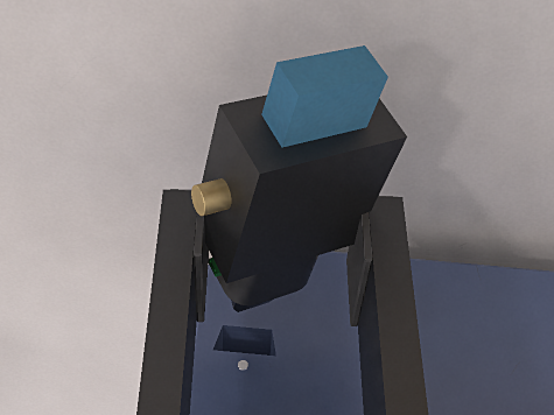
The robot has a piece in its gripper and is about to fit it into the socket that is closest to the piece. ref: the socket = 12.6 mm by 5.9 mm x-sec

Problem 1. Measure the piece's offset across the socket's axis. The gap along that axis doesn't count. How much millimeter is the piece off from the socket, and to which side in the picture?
0.6 mm to the right

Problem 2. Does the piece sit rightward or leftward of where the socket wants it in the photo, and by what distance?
Rightward, 0.6 mm

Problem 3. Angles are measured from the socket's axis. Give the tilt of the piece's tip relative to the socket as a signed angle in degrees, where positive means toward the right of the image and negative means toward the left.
-9.6°

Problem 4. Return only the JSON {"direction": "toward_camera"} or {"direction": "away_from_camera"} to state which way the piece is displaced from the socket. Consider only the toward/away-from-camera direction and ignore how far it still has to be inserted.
{"direction": "away_from_camera"}

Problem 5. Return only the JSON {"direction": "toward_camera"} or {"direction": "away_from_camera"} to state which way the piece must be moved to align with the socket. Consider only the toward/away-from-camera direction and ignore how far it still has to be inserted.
{"direction": "toward_camera"}

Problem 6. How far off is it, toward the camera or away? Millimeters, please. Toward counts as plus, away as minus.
-2.8 mm

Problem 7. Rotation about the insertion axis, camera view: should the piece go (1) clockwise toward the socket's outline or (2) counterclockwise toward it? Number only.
1
